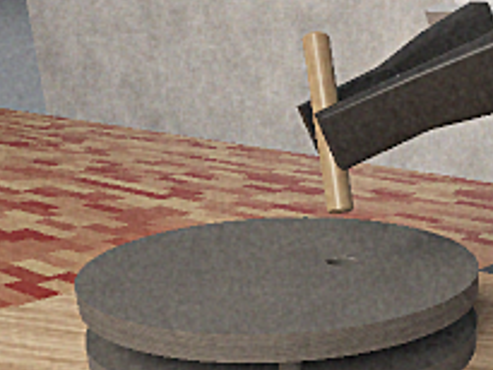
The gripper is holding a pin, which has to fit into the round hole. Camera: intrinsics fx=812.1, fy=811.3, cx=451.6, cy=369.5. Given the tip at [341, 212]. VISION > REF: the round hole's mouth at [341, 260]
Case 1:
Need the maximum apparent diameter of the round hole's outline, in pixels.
29 px
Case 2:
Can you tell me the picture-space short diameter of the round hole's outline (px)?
8 px
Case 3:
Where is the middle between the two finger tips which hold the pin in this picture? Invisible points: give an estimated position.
[319, 137]
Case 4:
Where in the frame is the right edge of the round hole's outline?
[356, 260]
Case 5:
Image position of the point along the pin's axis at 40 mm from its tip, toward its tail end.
[317, 52]
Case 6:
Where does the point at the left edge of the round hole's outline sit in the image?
[327, 261]
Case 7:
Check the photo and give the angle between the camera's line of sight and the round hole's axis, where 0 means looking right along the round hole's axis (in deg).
73°
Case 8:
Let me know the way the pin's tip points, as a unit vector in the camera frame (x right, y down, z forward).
[0.13, 0.99, 0.11]
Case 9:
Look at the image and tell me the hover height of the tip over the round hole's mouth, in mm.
13.1 mm
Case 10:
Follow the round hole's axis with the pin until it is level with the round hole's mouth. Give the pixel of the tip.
[343, 261]
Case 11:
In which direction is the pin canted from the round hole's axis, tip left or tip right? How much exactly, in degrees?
Right, 6°
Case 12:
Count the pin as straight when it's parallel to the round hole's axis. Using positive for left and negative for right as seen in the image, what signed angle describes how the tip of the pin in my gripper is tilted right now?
-6°
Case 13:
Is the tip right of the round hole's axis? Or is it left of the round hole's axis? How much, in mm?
Right, 0.3 mm
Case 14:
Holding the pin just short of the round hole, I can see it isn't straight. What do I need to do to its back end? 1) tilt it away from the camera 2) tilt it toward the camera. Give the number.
2
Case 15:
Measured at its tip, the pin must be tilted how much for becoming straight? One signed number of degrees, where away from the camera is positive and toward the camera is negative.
+19°
